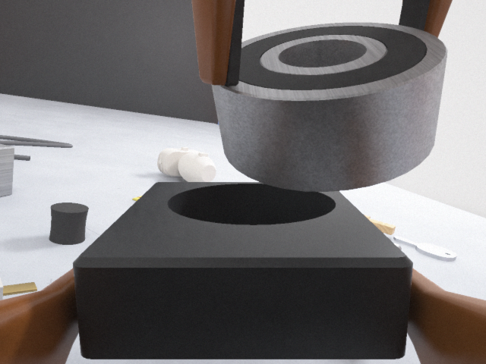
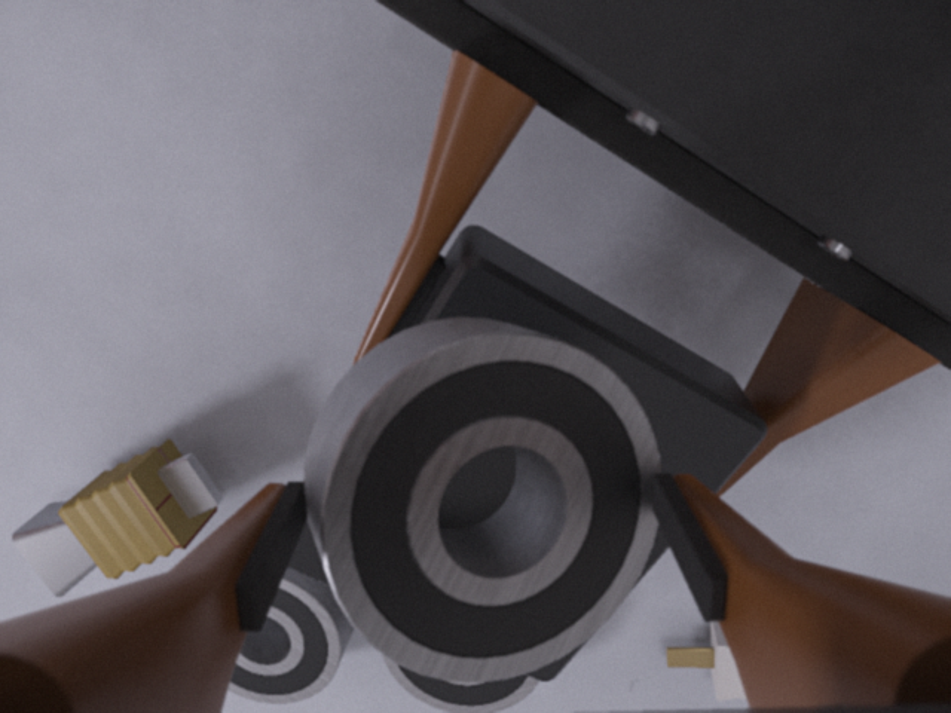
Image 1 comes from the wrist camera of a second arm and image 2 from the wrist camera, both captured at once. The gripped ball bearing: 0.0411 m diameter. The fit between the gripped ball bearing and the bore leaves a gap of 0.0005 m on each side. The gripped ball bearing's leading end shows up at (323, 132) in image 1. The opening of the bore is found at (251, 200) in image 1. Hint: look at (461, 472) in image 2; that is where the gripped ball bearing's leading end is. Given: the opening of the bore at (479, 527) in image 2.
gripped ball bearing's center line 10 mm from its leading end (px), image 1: (322, 84)
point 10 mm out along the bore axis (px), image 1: (251, 161)
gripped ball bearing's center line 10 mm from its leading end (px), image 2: (486, 495)
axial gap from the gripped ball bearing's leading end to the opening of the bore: 19 mm
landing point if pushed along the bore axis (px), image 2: (462, 405)
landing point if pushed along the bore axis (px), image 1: (320, 220)
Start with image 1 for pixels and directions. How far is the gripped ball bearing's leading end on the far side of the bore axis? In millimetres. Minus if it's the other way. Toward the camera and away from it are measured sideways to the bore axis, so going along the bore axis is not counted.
-17
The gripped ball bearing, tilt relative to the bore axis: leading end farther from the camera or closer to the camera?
farther
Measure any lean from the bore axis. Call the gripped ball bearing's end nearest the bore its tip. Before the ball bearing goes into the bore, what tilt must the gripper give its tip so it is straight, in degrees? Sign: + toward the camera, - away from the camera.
+23°
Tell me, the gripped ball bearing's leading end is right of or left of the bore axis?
right
